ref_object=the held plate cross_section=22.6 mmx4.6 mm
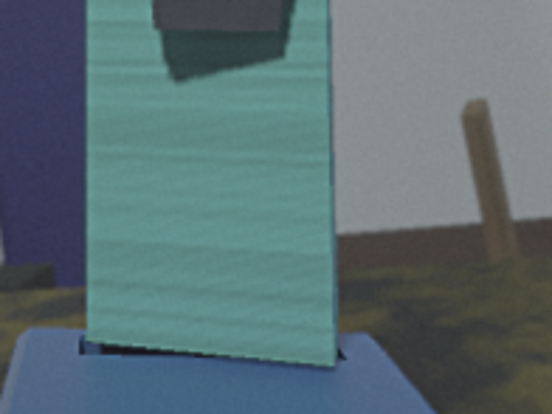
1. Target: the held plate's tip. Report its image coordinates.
x=210, y=348
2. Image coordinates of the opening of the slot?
x=208, y=347
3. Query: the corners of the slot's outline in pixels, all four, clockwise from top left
x=79, y=335, x=333, y=339, x=347, y=359, x=78, y=354
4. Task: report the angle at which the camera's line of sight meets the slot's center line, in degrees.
75 degrees
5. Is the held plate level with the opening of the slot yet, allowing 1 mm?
Yes
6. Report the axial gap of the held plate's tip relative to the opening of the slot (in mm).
0.6 mm
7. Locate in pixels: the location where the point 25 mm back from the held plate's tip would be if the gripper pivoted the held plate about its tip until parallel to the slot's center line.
x=208, y=75
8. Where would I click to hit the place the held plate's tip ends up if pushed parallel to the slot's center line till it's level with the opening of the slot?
x=210, y=354
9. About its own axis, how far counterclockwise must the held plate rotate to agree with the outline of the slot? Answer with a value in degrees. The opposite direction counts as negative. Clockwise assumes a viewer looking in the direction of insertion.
16
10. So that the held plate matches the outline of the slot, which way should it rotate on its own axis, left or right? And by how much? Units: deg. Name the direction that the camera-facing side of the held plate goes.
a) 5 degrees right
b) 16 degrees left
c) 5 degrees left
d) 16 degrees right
d
